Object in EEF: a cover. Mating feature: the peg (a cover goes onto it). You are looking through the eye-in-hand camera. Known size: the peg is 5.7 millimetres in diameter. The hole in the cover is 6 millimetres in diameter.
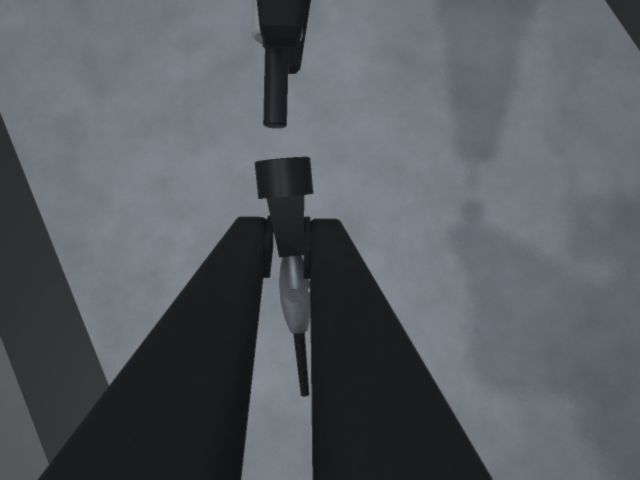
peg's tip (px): (275, 126)
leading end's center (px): (282, 159)
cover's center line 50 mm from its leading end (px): (301, 358)
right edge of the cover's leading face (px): (310, 156)
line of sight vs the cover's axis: 87 degrees
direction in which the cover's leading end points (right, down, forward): [-0.09, -0.99, -0.12]
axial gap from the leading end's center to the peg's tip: 8 mm
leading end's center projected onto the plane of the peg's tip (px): (283, 127)
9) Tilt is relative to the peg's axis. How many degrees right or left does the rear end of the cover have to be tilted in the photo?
7° left.
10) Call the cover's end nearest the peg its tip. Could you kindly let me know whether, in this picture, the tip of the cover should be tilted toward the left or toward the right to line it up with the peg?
The tip should be tilted toward the right.
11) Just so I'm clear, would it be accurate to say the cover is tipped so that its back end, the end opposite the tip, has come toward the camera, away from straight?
No
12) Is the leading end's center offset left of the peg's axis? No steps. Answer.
no
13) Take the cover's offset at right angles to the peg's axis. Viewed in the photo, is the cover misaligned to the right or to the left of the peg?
Right
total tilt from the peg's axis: 8 degrees
